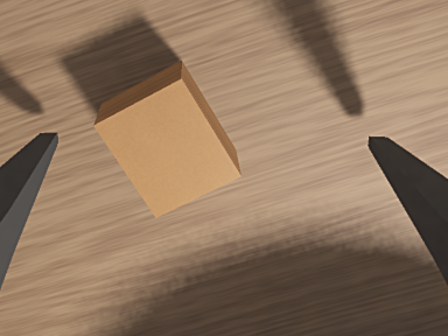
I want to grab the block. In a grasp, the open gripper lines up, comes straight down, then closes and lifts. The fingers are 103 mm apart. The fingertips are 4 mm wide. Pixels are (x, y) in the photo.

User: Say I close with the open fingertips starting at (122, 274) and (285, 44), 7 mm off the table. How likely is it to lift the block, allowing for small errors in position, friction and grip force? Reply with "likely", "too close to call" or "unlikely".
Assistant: unlikely
